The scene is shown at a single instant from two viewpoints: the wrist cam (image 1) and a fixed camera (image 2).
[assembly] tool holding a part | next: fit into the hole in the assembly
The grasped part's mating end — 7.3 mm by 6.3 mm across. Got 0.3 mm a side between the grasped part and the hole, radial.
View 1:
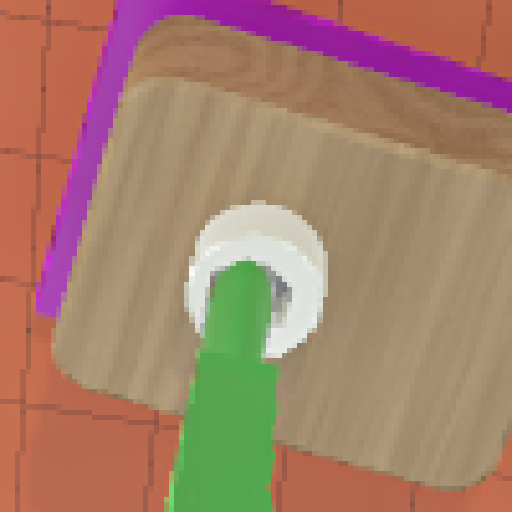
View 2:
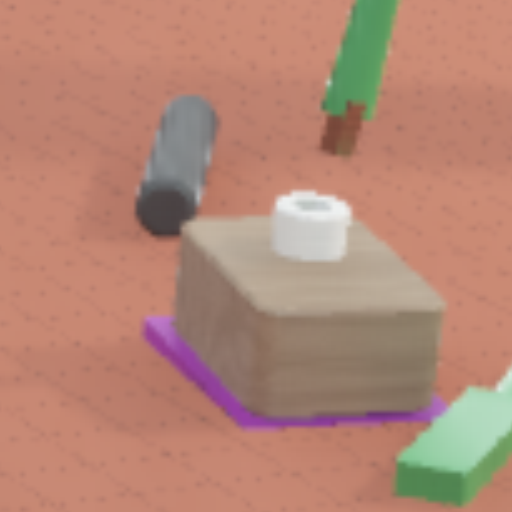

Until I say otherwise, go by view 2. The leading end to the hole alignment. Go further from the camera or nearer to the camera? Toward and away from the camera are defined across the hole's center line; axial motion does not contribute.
nearer
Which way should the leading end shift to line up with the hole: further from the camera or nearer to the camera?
nearer
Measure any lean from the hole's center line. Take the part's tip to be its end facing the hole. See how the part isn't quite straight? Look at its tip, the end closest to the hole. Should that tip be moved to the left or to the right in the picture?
Right
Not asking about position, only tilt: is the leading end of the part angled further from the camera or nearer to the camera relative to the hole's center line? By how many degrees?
5 degrees nearer
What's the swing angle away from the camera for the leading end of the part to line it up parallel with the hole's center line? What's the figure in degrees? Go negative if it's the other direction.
5
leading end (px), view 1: (240, 295)
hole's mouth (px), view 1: (254, 298)
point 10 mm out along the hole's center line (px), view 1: (248, 343)
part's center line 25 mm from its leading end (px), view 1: (230, 373)
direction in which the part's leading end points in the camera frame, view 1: [0.01, -0.31, 0.95]
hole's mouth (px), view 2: (312, 205)
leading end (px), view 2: (335, 151)
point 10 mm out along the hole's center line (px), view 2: (318, 151)
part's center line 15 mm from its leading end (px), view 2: (357, 71)
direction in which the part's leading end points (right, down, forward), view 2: [-0.24, 0.87, 0.43]
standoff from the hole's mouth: 9 mm
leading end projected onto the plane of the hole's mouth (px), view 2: (330, 200)
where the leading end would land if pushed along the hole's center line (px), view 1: (246, 255)
